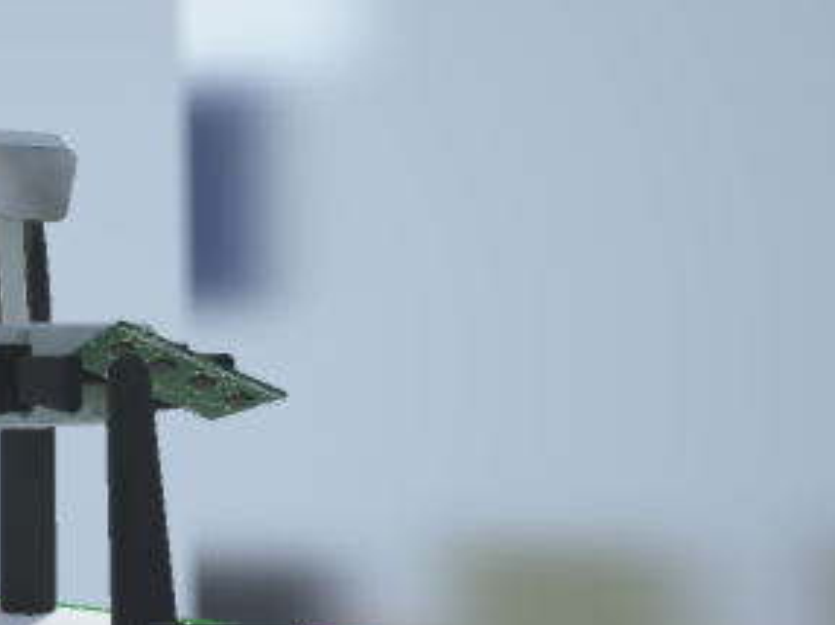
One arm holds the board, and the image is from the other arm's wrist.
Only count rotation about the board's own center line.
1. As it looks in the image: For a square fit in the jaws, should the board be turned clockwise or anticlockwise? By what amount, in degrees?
anticlockwise, 21°
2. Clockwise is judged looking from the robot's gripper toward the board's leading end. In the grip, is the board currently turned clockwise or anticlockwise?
anticlockwise
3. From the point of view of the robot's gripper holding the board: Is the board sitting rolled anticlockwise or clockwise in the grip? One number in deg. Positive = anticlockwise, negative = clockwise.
21
